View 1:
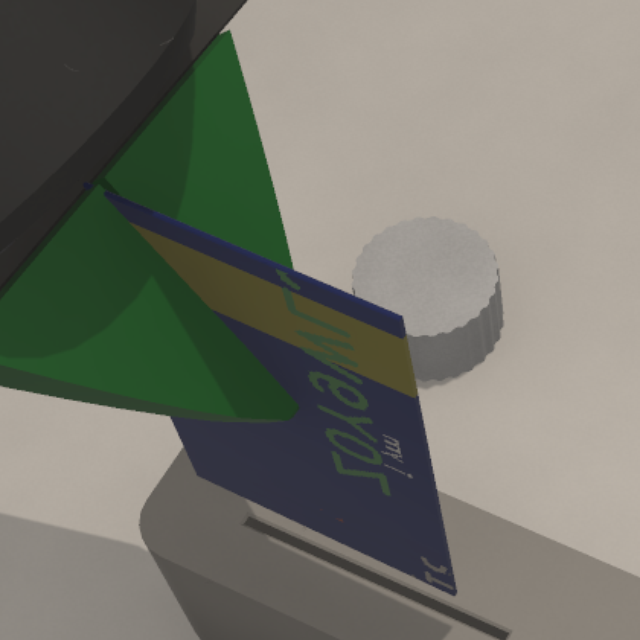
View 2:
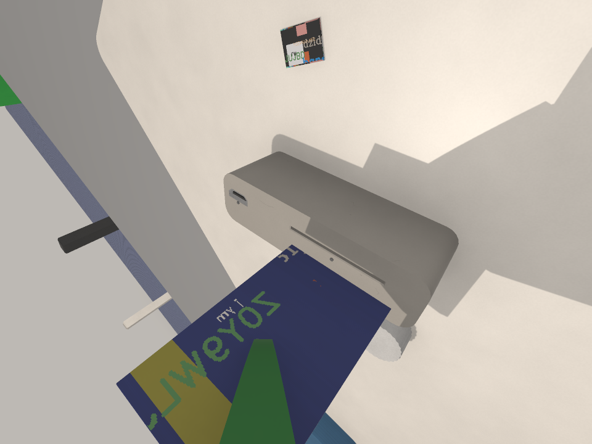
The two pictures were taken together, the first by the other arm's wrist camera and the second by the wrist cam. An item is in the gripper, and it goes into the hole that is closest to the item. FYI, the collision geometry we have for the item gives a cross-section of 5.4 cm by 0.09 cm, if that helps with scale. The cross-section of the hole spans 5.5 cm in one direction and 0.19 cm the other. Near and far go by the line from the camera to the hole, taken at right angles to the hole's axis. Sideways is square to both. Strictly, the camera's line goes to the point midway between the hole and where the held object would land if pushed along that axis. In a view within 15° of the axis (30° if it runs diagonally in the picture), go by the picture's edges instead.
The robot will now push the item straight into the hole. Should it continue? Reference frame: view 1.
Not yet. Move the item 5.9 mm to the right and 6.3 mm nearer to the camera. Then slide it straight in.
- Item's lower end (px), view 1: (324, 533)
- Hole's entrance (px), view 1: (373, 576)
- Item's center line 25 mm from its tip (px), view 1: (301, 465)
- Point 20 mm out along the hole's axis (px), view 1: (358, 526)
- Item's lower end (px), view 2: (337, 274)
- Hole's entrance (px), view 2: (333, 253)
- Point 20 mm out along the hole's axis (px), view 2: (309, 276)
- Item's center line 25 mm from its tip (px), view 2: (304, 309)
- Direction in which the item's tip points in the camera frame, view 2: [0.62, -0.45, 0.64]
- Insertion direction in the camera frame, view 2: [0.62, -0.45, 0.64]
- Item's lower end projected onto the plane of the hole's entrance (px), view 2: (348, 262)
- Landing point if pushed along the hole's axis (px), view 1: (332, 557)
